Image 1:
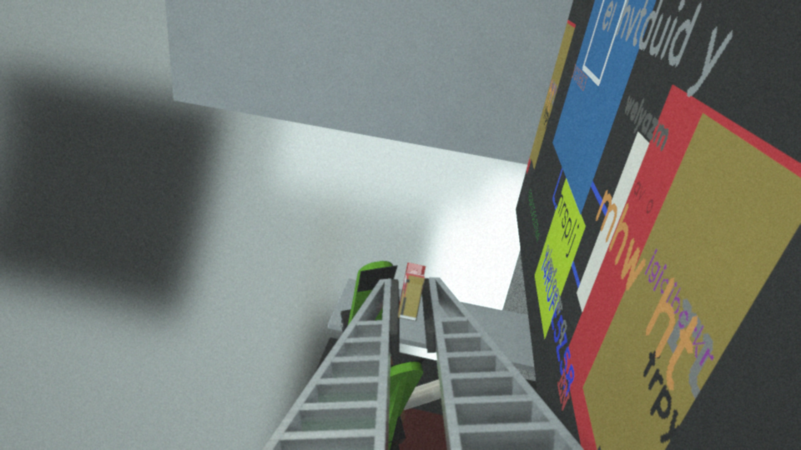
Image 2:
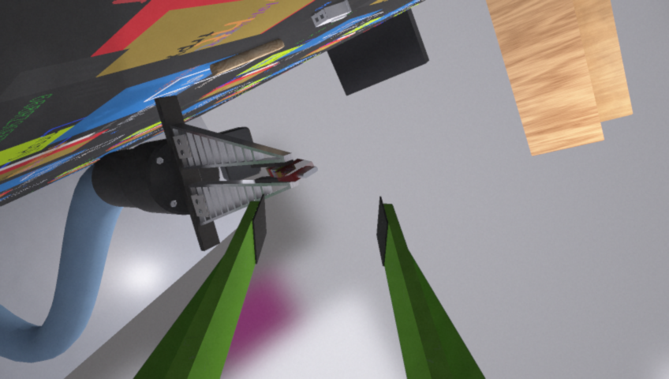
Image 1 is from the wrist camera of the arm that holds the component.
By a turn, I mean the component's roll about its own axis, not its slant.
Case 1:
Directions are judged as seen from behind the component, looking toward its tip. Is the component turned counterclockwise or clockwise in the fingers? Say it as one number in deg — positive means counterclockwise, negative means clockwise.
-14
